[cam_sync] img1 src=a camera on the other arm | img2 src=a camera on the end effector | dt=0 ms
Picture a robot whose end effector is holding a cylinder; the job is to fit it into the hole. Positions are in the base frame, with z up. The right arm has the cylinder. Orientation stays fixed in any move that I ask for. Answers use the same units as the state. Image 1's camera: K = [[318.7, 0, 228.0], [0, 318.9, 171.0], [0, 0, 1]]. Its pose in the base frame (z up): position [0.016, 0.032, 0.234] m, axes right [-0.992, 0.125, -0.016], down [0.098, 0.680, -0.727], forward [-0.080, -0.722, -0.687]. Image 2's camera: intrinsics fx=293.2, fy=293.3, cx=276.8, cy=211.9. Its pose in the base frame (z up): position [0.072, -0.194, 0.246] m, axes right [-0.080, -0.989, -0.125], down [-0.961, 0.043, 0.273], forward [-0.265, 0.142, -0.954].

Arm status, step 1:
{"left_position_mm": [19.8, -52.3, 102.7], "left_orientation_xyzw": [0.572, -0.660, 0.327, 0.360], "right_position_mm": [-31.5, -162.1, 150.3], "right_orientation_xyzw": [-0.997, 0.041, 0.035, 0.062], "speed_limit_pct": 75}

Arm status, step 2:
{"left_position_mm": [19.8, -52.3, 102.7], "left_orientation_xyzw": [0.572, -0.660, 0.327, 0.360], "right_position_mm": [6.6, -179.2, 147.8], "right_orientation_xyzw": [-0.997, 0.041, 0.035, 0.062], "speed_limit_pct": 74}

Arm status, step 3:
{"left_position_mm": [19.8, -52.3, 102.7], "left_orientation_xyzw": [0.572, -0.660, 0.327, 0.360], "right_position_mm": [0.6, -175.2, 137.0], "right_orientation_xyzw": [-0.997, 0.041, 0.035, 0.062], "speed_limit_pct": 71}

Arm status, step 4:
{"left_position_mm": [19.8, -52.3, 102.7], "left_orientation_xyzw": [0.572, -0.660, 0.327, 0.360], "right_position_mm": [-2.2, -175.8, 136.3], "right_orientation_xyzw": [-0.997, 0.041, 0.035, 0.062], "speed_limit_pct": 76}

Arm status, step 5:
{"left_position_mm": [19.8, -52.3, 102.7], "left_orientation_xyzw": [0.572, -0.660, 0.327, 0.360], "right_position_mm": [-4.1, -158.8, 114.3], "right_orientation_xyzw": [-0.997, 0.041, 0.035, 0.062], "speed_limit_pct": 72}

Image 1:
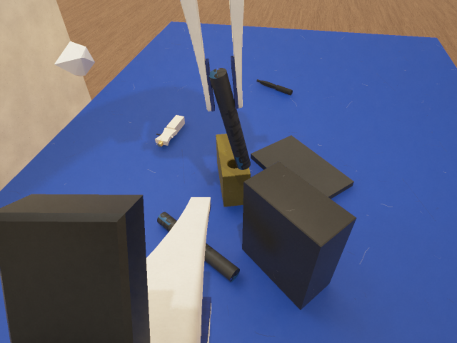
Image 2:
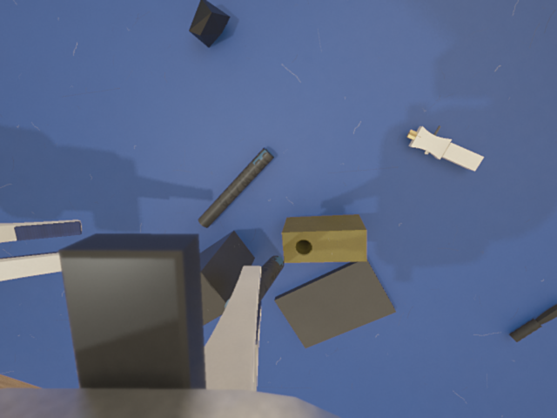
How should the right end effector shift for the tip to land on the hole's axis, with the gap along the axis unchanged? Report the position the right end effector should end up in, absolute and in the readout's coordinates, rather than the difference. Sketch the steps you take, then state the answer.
Now at [-4.1, -158.8, 114.3]
Move by [5.4, -19.4, 0.0]
x: -4.1 + 5.4 = 1.3
y: -158.8 - 19.4 = -178.2
z: 114.3 + 0.0 = 114.3
Answer: [1.3, -178.2, 114.3]
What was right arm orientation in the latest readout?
[-0.997, 0.041, 0.035, 0.062]
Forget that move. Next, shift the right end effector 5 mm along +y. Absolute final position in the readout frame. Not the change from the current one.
[-4.1, -153.8, 114.3]
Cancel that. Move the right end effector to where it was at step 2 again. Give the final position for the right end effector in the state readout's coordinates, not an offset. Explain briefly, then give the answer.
Now at [-4.1, -158.8, 114.3]
Move by [10.7, -20.4, 33.5]
x: -4.1 + 10.7 = 6.6
y: -158.8 - 20.4 = -179.2
z: 114.3 + 33.5 = 147.8
Answer: [6.6, -179.2, 147.8]
